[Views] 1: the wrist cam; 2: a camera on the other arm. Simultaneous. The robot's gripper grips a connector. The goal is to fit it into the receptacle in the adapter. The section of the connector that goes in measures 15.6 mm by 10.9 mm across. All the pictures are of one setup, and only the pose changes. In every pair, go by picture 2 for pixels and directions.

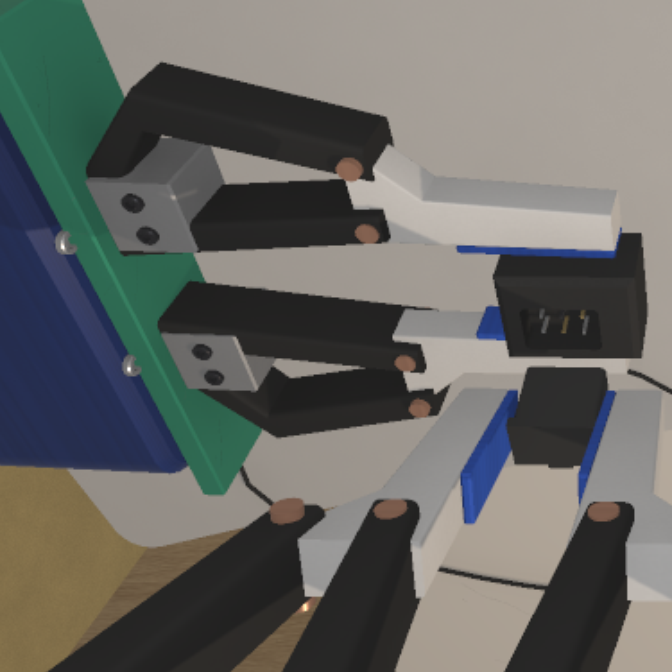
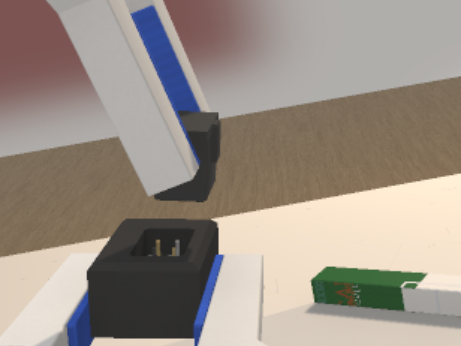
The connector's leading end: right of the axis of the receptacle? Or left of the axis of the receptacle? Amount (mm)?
5.1 mm right

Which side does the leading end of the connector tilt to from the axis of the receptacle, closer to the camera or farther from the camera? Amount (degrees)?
1° farther

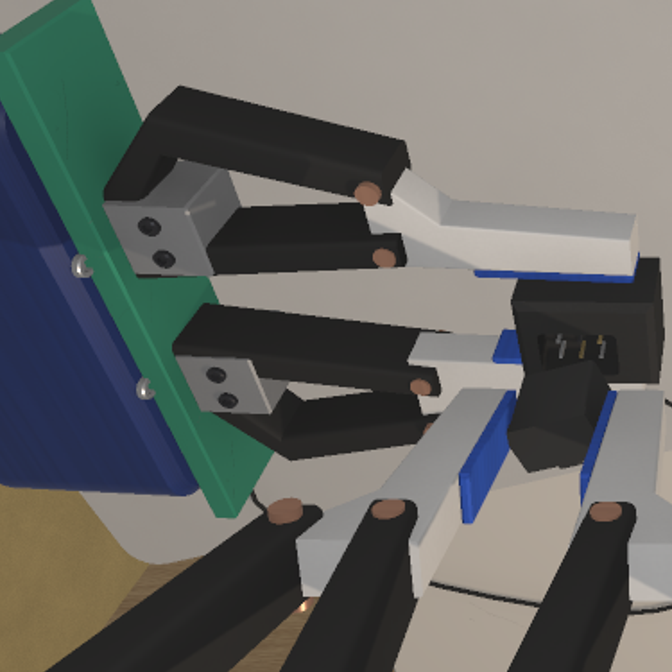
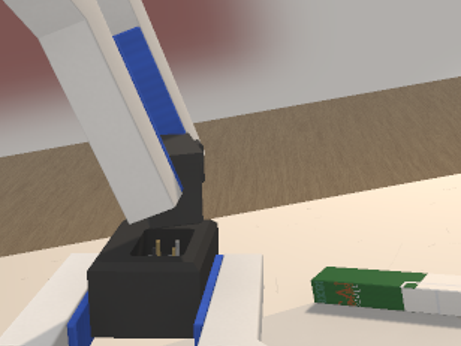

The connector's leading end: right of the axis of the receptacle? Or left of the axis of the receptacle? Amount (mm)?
1.9 mm right

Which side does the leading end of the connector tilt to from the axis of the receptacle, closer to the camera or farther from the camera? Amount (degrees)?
0°

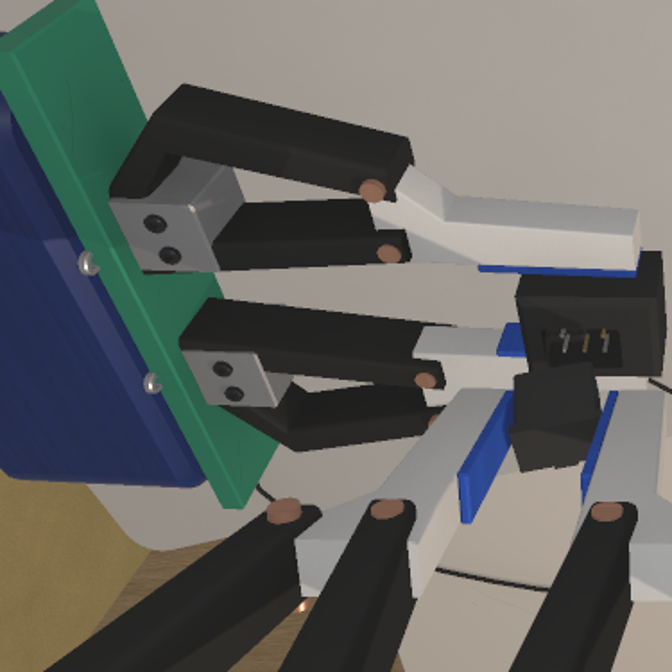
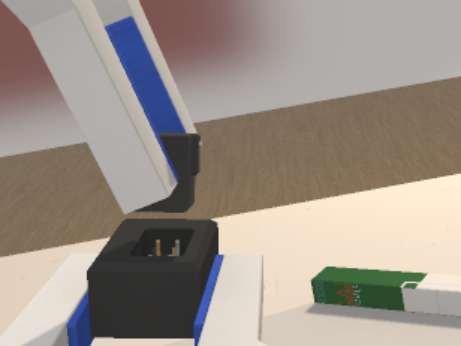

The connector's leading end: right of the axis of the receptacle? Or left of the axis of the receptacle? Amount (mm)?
0.5 mm right

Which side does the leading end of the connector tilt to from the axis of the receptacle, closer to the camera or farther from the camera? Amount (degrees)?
12° closer

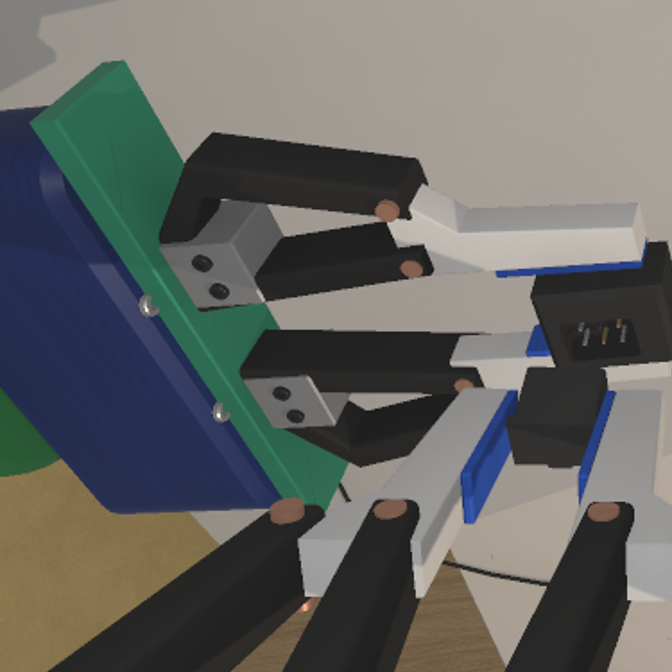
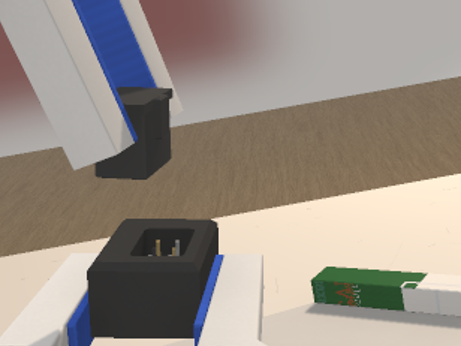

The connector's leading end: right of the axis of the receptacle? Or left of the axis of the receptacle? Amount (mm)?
5.2 mm left

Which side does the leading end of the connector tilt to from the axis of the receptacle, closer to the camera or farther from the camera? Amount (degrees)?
0°

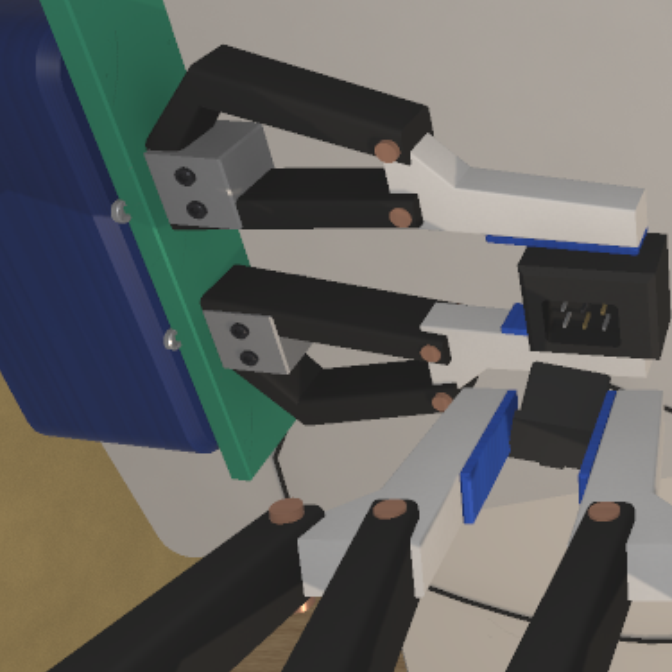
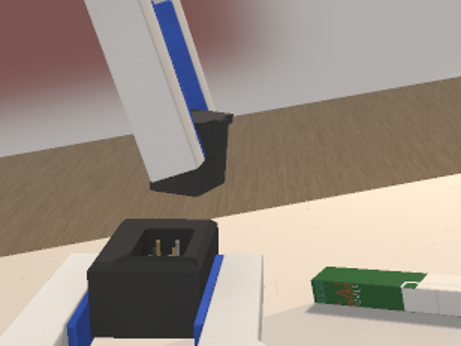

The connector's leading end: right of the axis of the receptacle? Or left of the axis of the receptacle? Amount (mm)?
5.6 mm right

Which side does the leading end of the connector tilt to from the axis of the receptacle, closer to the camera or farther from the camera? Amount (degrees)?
4° closer

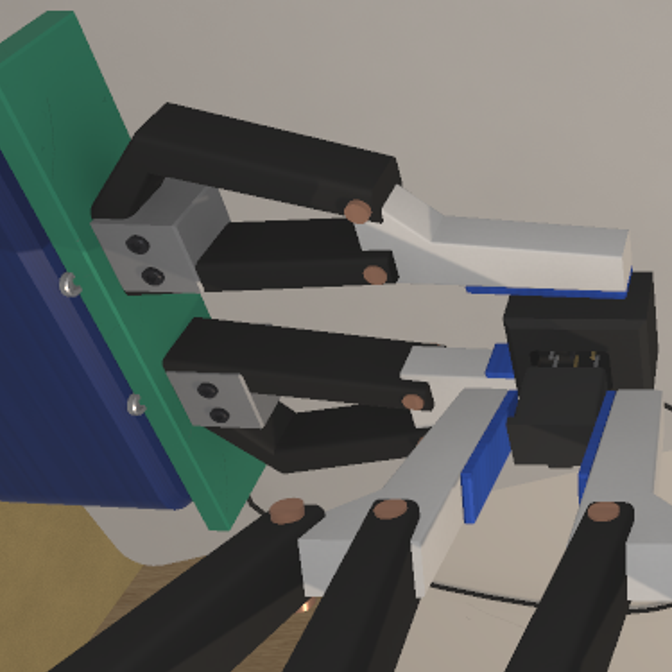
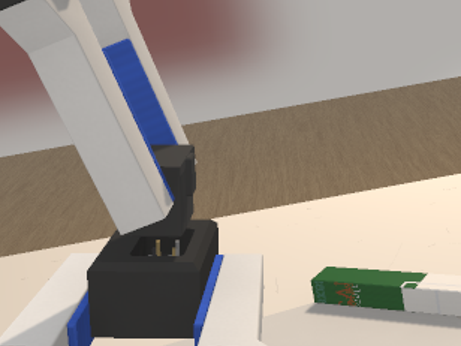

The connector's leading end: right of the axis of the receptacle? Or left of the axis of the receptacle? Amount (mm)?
0.0 mm

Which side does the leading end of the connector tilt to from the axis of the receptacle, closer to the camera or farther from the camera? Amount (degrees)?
0°
